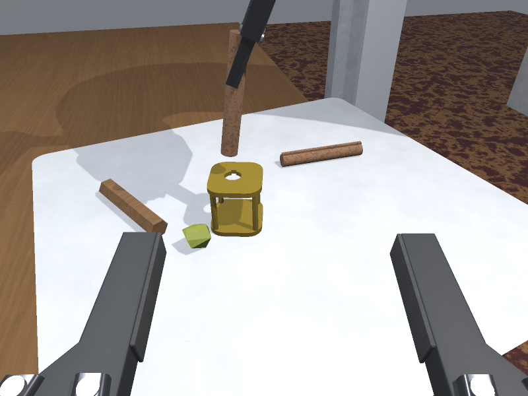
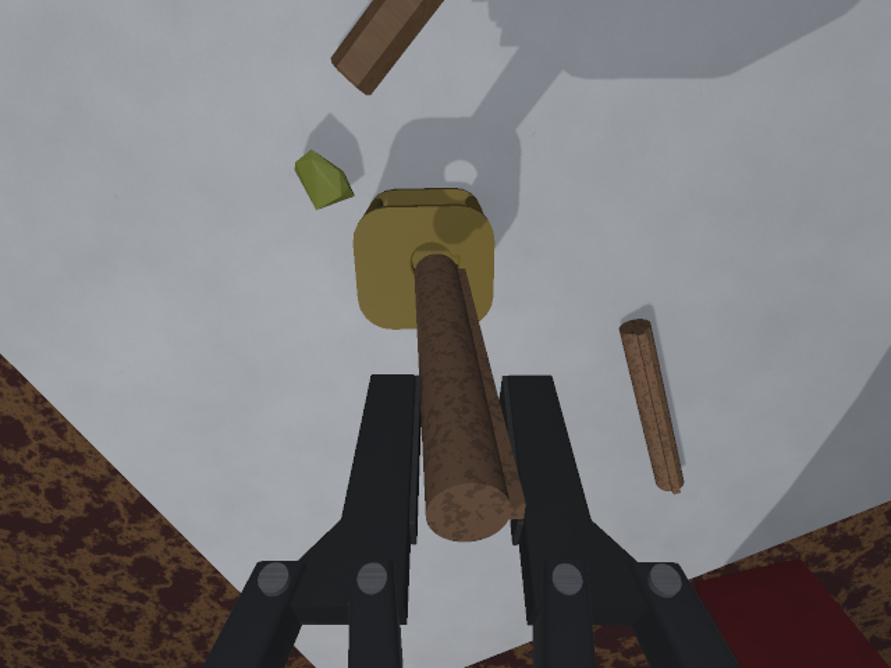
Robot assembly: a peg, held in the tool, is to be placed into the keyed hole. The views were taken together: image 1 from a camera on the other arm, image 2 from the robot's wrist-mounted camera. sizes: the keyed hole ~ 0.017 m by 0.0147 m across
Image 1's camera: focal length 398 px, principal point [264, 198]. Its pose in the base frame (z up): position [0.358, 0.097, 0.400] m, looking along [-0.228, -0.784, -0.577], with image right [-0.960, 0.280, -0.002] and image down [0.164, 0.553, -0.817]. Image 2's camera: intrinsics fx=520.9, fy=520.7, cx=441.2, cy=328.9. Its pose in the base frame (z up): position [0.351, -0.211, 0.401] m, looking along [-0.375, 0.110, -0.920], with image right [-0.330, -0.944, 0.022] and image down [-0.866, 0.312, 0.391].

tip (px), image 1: [229, 152]
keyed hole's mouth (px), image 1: [232, 174]
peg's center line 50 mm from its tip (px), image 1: [234, 95]
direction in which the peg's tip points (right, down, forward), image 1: [-0.13, 0.83, 0.54]
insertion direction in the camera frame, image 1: [0.00, 0.82, 0.58]
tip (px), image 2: [436, 274]
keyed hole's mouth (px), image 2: [432, 263]
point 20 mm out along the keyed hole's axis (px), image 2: [432, 279]
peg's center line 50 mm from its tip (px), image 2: [447, 358]
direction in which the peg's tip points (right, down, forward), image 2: [-0.06, -0.50, 0.86]
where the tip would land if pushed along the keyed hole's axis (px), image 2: [435, 257]
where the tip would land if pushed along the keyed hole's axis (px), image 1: [230, 174]
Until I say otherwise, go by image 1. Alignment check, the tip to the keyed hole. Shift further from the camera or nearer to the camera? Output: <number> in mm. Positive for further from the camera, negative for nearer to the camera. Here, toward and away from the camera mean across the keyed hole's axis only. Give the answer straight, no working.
-1.6
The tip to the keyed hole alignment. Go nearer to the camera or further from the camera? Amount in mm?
nearer, 1.6 mm
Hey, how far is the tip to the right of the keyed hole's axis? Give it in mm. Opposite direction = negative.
-2.0
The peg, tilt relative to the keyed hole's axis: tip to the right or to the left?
left
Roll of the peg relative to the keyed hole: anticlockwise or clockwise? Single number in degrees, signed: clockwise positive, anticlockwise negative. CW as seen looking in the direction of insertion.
+1
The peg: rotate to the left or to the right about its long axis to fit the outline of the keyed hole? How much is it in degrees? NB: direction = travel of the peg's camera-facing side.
right, 1°
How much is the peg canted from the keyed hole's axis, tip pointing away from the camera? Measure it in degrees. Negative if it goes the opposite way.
-1
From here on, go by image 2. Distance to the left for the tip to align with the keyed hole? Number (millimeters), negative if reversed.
+1.4
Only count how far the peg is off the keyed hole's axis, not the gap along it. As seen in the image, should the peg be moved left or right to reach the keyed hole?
Left
